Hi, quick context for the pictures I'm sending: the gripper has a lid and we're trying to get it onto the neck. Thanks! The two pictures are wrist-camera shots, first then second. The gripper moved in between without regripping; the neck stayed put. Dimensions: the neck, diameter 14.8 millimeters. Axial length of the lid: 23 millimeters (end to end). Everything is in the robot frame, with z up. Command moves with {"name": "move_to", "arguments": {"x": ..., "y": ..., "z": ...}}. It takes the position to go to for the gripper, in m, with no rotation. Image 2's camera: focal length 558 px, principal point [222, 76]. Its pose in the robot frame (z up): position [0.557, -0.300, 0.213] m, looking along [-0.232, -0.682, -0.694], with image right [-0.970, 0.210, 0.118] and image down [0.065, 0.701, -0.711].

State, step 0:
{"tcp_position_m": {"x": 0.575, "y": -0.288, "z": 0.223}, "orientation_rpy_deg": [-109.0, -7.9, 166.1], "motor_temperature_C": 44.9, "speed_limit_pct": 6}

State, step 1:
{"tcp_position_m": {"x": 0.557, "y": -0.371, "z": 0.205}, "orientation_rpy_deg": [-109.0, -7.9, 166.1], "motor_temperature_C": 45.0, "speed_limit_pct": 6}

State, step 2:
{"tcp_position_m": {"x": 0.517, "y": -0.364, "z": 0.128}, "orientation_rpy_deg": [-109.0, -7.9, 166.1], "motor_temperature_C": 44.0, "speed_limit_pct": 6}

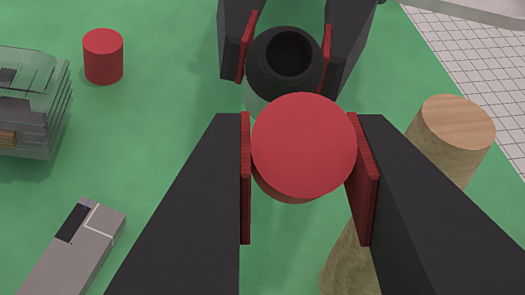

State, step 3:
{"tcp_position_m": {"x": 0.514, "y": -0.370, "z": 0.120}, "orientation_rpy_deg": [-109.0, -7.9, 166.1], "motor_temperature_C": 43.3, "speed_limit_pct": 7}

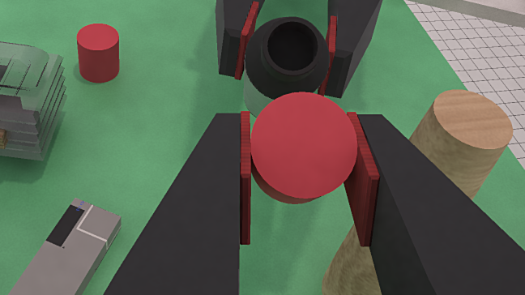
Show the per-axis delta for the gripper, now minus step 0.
{"x": -0.061, "y": -0.082, "z": -0.103}
